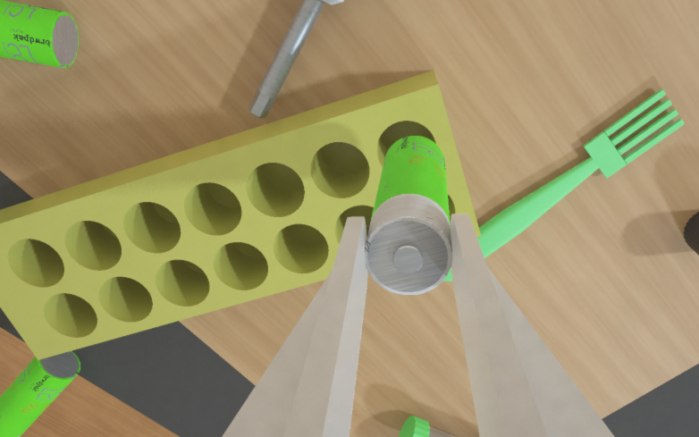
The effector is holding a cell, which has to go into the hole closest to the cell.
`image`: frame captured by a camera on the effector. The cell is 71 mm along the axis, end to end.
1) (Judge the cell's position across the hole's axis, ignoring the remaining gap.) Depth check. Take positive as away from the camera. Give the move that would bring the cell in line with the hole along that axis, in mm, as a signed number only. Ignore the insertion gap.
+1.8
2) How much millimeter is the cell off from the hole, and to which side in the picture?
2.6 mm to the right
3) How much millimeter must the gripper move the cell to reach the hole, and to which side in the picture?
2.6 mm to the left
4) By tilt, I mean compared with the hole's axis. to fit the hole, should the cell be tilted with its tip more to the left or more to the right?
left
